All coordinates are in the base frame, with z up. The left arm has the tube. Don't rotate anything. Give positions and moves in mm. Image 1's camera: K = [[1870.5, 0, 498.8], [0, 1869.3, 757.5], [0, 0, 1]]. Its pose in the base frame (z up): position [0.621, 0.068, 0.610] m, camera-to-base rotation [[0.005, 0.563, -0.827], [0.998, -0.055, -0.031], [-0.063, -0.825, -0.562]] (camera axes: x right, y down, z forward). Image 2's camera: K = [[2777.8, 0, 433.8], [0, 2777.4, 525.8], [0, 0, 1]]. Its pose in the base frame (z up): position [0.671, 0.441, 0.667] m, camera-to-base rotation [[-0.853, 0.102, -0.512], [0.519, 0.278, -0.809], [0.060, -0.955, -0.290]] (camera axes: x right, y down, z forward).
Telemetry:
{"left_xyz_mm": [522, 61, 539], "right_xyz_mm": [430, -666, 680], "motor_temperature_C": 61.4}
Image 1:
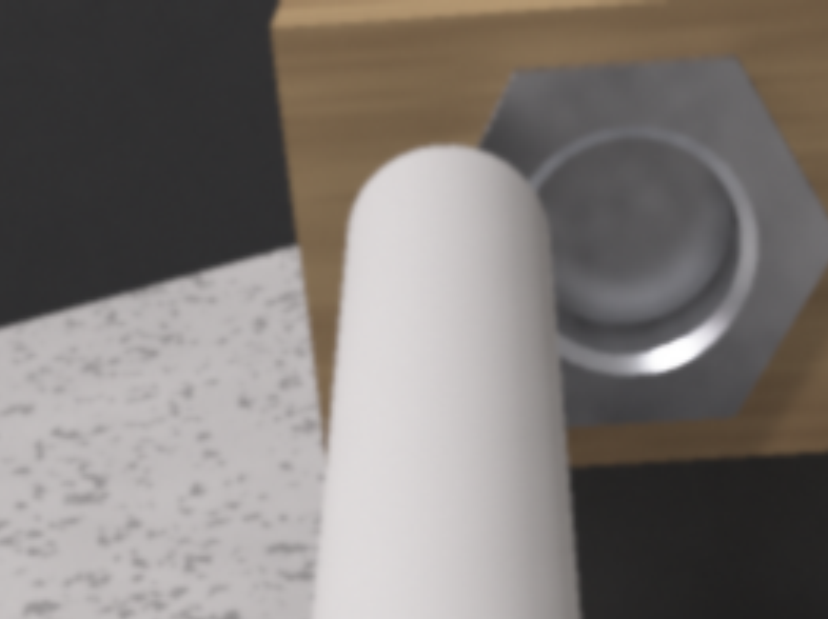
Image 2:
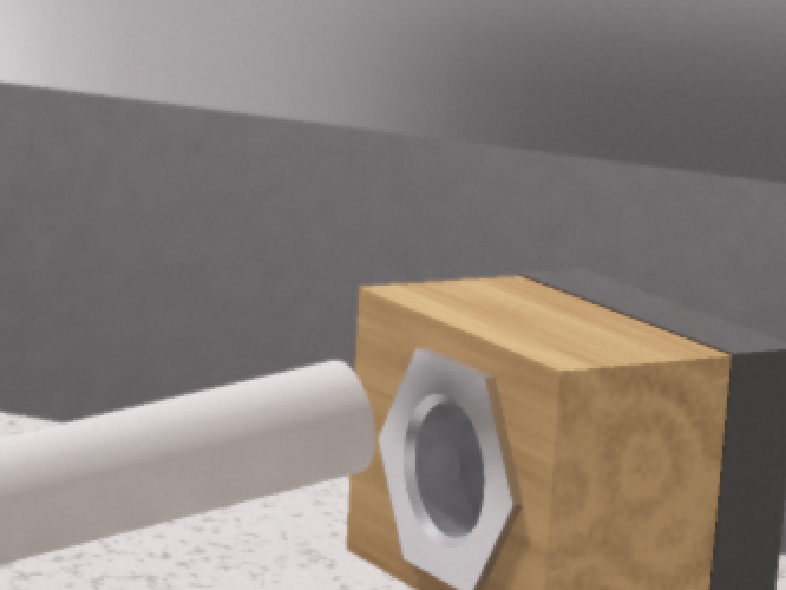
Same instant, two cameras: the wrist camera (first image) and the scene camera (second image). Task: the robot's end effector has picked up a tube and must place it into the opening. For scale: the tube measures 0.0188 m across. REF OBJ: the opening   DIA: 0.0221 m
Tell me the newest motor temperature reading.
61.4 C
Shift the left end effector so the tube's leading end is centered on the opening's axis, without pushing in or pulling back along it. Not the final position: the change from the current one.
[0, 17, -5]
